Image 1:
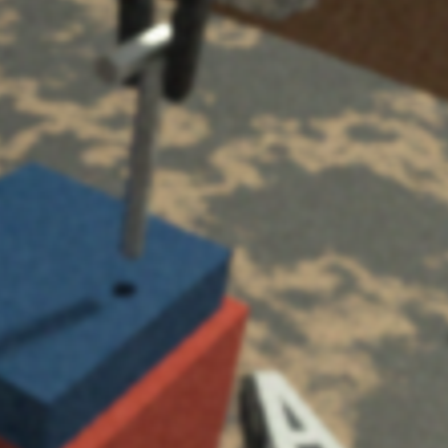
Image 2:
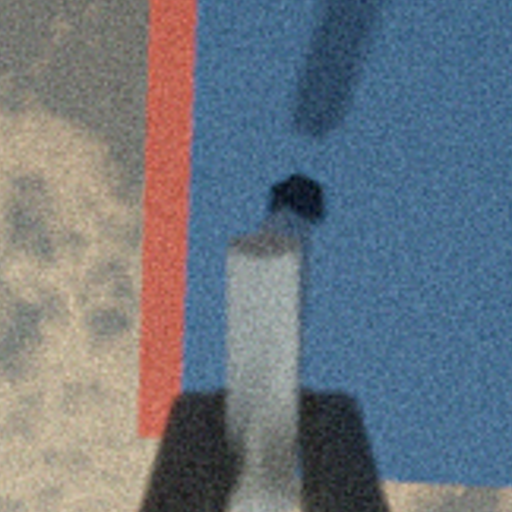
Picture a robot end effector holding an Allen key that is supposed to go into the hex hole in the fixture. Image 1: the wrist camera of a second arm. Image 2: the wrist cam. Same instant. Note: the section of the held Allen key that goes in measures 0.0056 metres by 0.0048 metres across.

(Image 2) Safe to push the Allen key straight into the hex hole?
Not yet. Swing the Allen key's back end 2.4 degrees right, pivoting on its tip. Turn it 2.7 degrees clockwise, as seen from its back end. Shift the Allen key 1.3 mm right and 0.7 mm away from the camera. Then push it straight in.
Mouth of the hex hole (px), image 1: (122, 288)
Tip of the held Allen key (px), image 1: (129, 254)
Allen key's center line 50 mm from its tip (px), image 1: (158, 38)
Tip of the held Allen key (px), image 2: (285, 234)
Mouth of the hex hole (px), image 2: (298, 202)
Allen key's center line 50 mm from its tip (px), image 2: (261, 472)
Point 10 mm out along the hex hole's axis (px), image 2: (299, 240)
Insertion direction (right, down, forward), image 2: [0.00, -0.38, 0.92]
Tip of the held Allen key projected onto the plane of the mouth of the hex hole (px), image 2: (285, 195)
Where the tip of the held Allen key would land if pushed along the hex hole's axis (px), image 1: (125, 292)
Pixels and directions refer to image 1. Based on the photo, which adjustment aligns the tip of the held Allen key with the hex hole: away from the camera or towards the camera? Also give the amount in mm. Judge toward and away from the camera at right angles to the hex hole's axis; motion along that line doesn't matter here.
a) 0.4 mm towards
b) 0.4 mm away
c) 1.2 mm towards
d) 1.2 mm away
d
